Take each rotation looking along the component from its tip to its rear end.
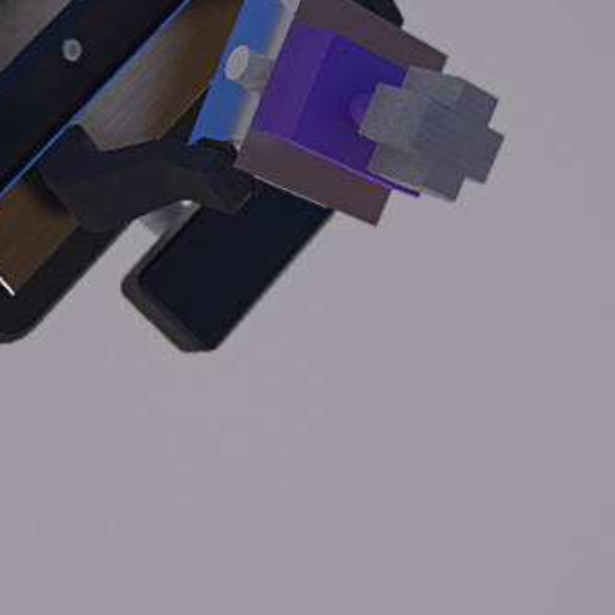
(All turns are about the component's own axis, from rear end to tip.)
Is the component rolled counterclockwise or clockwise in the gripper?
Counterclockwise
